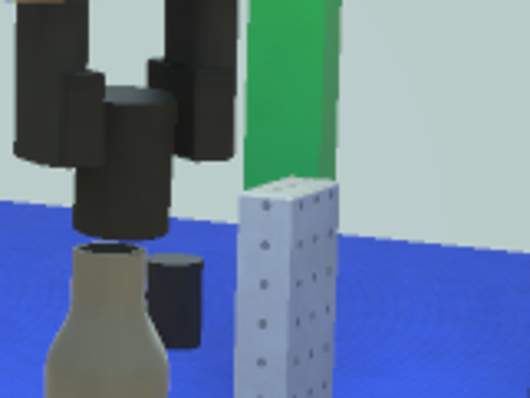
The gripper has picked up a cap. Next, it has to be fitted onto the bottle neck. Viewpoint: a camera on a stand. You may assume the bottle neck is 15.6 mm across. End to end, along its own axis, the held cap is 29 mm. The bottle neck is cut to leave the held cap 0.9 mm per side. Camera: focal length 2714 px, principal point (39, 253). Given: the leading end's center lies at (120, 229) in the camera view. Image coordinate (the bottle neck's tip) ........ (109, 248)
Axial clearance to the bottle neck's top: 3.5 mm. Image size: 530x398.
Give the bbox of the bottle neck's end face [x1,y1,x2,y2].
[72, 241, 146, 254]
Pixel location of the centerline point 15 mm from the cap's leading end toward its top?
(124, 160)
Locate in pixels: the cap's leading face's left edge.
(72, 227)
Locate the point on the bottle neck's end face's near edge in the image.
(109, 254)
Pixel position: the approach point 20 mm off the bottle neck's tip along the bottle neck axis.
(111, 153)
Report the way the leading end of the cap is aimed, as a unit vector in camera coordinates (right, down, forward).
[-0.05, 0.97, 0.24]
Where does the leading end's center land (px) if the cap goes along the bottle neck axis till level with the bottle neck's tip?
(120, 246)
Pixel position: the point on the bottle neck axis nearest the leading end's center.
(109, 231)
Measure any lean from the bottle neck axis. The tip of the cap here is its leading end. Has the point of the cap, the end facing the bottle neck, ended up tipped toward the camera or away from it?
Away from it
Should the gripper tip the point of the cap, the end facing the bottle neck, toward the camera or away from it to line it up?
Toward the camera
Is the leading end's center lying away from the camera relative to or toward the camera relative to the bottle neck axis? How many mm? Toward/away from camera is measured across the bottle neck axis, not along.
Unclear from this view: probably between 6 mm toward and 10 mm away. I'd look again from closer, or from another side.
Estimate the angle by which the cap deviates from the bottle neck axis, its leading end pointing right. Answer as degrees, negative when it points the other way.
-2
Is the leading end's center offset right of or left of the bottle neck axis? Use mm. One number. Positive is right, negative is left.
2
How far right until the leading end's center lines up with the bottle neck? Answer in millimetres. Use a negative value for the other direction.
-2
